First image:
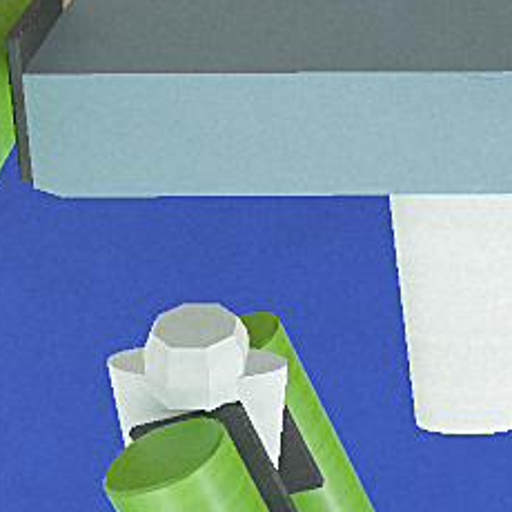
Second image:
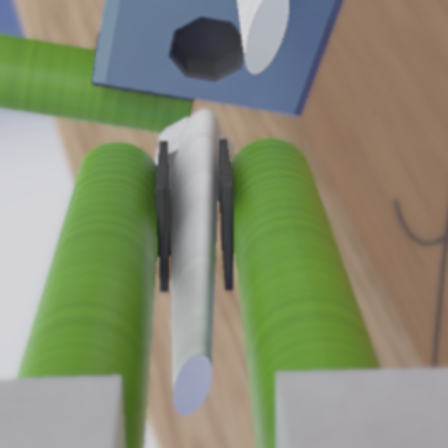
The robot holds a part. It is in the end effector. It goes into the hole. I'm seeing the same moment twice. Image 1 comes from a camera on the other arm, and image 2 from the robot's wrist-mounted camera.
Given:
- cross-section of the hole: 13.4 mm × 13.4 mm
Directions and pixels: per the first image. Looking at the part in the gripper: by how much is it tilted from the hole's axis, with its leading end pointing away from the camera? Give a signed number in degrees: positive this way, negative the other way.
0
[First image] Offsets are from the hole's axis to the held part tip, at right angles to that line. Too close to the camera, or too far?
Too close.
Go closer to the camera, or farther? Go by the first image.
Farther.
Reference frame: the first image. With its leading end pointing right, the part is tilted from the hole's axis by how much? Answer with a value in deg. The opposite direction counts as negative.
0
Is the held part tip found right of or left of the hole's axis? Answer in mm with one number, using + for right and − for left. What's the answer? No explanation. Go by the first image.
-1
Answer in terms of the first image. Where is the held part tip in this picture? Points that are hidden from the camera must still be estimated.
[195, 325]
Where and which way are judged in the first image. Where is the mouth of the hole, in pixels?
[188, 129]
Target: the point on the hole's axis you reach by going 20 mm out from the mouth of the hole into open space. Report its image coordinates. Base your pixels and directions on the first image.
[196, 267]
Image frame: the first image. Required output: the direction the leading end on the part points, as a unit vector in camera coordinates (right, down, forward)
[0.00, -0.94, -0.35]
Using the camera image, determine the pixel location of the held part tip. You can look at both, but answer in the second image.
[194, 142]
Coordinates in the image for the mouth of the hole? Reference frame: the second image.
[208, 49]
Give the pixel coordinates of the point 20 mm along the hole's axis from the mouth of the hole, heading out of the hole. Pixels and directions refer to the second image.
[208, 116]
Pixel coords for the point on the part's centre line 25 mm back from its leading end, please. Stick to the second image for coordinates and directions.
[193, 248]
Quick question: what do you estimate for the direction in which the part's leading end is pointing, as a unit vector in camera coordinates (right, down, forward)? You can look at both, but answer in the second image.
[0.00, -0.70, 0.71]
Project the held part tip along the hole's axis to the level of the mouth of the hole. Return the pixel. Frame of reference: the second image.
[195, 48]
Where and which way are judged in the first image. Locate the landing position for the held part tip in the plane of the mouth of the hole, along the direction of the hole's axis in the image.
[184, 137]
